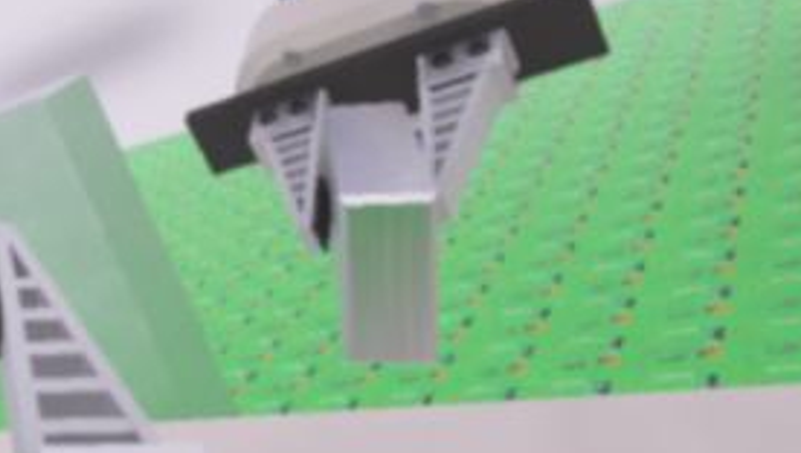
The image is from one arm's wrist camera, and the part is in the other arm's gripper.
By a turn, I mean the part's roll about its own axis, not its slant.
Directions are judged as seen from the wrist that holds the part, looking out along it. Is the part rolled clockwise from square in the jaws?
No

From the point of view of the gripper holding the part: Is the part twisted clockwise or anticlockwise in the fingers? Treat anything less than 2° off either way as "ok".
Anticlockwise

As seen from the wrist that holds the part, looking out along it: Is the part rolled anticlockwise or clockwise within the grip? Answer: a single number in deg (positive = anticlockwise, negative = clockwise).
+19

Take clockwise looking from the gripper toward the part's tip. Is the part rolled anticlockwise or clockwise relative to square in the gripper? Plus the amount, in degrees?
19° anticlockwise
